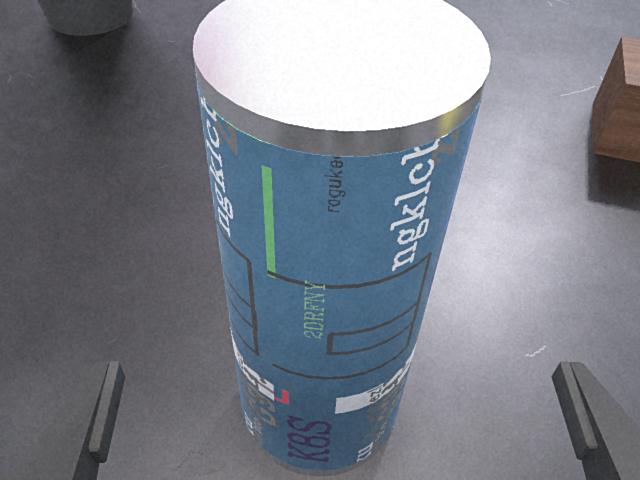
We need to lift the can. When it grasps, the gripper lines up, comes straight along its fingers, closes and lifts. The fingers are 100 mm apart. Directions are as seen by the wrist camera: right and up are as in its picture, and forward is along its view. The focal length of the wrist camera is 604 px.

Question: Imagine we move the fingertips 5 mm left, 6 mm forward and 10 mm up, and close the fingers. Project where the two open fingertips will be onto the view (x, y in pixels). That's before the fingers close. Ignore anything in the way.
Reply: (112, 322) and (526, 323)

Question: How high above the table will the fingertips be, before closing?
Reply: 69 mm

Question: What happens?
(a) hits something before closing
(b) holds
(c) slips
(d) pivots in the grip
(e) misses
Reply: c

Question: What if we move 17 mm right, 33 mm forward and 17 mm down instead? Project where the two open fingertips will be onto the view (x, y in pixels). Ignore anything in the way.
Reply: (219, 404) and (567, 403)
